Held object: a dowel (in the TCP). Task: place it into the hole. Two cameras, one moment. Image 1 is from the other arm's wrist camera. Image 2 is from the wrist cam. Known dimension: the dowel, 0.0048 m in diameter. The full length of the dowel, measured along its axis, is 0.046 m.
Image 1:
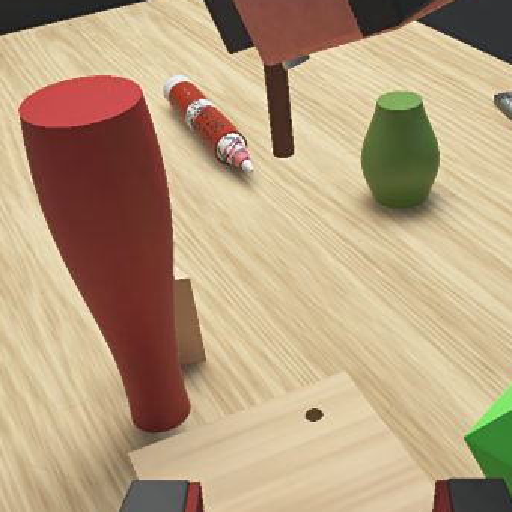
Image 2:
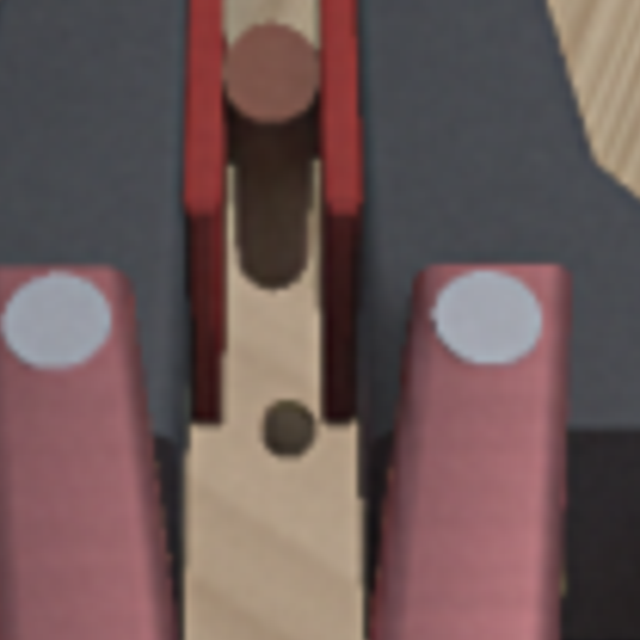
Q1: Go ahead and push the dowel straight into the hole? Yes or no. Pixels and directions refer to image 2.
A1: No. Move the dowel 3.4 mm right and 1.9 mm toward the top of the picture. Then guide it straight in.
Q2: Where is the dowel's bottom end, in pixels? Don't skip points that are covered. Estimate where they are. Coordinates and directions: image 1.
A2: x=283, y=152
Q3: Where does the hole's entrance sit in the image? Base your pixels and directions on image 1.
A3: x=314, y=414
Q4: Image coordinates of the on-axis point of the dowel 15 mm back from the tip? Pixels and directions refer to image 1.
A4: x=277, y=88
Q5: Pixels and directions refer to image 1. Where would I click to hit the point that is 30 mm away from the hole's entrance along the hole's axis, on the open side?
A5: x=305, y=332
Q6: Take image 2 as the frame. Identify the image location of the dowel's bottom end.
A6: x=272, y=252
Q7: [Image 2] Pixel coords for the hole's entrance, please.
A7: x=288, y=429
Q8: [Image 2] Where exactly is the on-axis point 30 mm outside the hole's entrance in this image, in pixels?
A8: x=298, y=371
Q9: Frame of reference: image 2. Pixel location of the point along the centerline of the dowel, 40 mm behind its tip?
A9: x=271, y=100
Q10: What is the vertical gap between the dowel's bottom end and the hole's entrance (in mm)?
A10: 84.0 mm
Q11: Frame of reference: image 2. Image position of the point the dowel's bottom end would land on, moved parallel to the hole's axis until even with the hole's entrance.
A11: x=251, y=451
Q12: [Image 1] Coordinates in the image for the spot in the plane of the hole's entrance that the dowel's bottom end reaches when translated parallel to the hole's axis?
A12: x=312, y=424
